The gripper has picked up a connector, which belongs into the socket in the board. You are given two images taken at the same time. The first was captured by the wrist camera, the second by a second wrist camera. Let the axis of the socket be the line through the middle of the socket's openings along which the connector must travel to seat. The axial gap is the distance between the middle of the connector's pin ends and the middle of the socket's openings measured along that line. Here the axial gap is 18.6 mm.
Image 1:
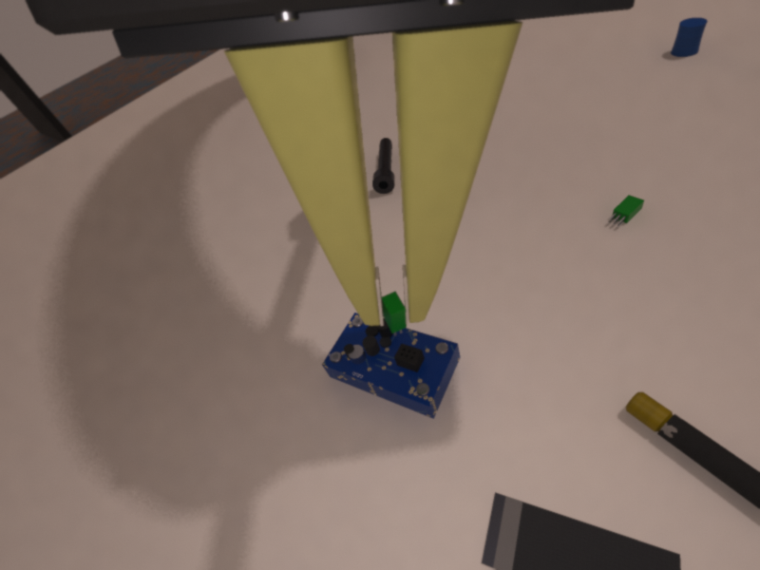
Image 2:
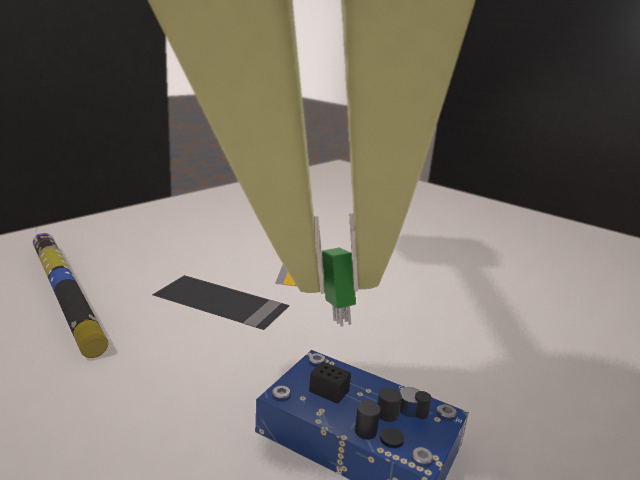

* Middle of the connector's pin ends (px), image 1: (395, 328)
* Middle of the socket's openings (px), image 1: (407, 353)
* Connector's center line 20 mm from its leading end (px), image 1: (393, 304)
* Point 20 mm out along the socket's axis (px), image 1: (399, 327)
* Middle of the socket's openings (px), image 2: (331, 372)
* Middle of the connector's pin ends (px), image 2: (342, 322)
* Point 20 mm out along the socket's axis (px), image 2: (336, 316)
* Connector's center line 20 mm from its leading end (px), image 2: (336, 256)
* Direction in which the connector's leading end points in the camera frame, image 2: [0.09, 0.97, 0.21]
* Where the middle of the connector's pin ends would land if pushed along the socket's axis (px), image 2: (336, 374)
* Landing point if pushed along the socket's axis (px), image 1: (403, 352)

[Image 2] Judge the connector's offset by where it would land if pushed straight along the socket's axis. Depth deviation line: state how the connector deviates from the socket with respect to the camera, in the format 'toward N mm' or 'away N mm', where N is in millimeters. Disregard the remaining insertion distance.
toward 0.9 mm

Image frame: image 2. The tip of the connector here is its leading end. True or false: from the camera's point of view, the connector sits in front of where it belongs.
True

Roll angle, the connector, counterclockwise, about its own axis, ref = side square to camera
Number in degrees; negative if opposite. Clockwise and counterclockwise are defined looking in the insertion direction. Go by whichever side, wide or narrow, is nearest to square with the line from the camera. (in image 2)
22.2

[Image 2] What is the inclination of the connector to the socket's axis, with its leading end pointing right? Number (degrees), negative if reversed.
9.9

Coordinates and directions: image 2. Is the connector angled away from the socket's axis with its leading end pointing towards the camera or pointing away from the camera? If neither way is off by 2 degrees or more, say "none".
Towards

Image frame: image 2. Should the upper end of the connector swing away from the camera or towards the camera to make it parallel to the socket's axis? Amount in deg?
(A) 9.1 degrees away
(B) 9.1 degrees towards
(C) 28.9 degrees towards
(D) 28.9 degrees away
B

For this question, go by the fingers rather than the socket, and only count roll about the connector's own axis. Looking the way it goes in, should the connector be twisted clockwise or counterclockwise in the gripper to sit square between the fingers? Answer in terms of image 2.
It should be twisted clockwise in the gripper.

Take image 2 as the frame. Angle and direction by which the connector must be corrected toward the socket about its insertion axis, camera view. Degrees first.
38.2° counterclockwise

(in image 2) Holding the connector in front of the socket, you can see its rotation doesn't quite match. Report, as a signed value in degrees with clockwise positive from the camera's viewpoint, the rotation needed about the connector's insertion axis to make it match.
-38.2 degrees
